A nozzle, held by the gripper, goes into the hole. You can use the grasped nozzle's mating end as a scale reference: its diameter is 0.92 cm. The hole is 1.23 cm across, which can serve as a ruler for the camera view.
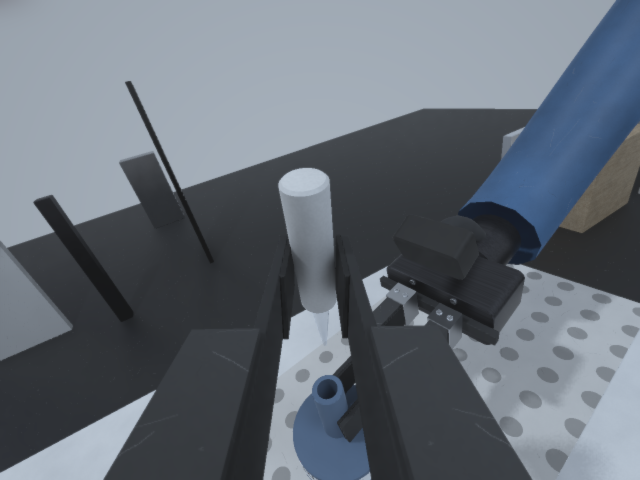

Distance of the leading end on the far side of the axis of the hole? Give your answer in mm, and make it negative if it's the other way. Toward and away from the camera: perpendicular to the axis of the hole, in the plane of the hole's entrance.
-3.3
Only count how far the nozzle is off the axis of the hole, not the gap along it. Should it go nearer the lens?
No
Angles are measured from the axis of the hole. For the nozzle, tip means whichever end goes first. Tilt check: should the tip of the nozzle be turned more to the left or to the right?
right
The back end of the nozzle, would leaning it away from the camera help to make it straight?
Yes
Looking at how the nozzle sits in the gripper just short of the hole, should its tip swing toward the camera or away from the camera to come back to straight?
Its tip should swing 11° toward the camera.
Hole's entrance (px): [327, 388]
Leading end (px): [324, 344]
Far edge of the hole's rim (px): [324, 379]
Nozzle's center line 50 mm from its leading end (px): [316, 279]
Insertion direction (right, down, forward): [0.18, 0.83, 0.52]
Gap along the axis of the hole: 41.2 mm
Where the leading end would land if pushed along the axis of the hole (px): [337, 391]
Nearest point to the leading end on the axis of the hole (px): [313, 342]
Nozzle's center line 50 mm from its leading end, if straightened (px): [304, 265]
